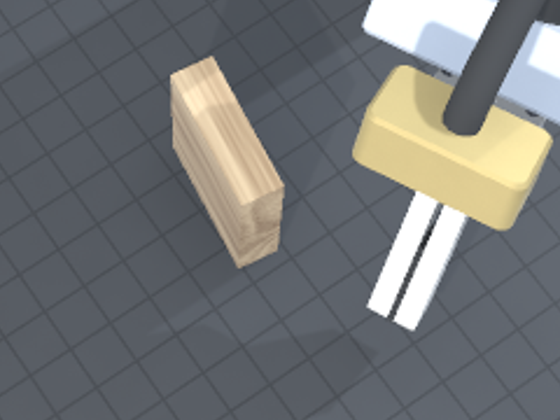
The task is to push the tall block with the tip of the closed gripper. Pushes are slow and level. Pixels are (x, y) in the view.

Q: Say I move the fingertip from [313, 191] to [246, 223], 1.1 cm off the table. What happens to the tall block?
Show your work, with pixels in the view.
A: In the view, it goes mostly left.
The center of mass is at [225, 165]. Projected to the push's height, it's at [225, 188].
The push's line passes below the center of mass.
Pushing left, below the center of mass, turns it clockwise.
Answer: It slides, and turns clockwise by about 30° (seen from above).
